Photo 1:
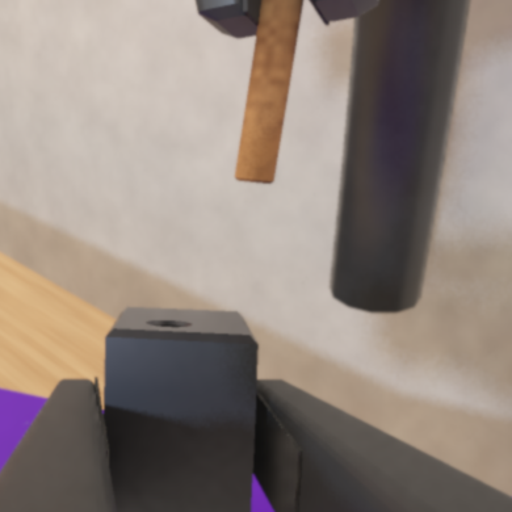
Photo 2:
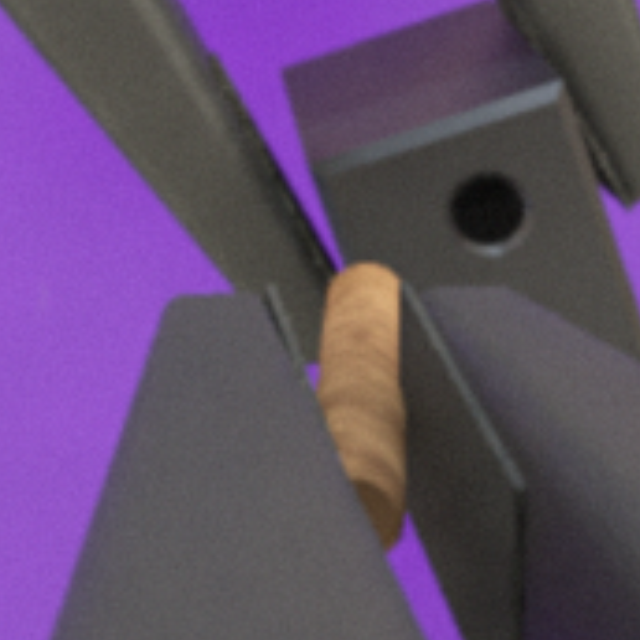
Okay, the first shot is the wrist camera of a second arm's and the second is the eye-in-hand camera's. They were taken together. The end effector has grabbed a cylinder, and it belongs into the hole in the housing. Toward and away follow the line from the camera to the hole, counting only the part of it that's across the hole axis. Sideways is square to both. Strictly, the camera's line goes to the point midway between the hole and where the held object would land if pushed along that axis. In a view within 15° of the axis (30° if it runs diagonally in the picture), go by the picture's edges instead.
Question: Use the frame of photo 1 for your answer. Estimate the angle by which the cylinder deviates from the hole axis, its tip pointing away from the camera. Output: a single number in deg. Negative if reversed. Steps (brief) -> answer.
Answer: If it were straight, the cylinder would be seen about 92° from end-on
It's seen about 89° from end-on
Its rear end leans 92 - 89 = 3° closer to the camera, so its tip points farther from the camera
So: 3

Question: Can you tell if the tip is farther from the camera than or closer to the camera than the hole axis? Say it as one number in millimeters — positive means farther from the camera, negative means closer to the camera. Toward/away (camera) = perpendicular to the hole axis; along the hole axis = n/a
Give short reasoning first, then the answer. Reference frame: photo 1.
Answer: Photo 1: tip at x=253, y=182, hole at x=168, y=323
Photo 2: tip at x=366, y=299, hole at x=489, y=213
Let g be the gap along the axis, d the offset away from photo 1's camera, and s the offset to the right in photo 1
s ≈ 12.2 mm
In photo 1 it looks 22.0 mm out along the axis: 0.99 g + 0.15 d - 0.01 s = 22.0
In photo 2 it looks 1.5 mm out along the axis: 0.32 g + 0.93 d - 0.2 s = 1.5
Solving: g = 22.9 mm, d = -3.6 mm
So: -3.6
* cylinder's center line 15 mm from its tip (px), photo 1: x=269, y=81
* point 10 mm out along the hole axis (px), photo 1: x=170, y=263
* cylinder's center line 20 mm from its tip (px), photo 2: x=361, y=390
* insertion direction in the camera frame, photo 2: [0.09, -0.18, 0.98]
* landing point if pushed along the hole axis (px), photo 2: x=339, y=212
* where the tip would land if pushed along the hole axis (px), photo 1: x=247, y=331
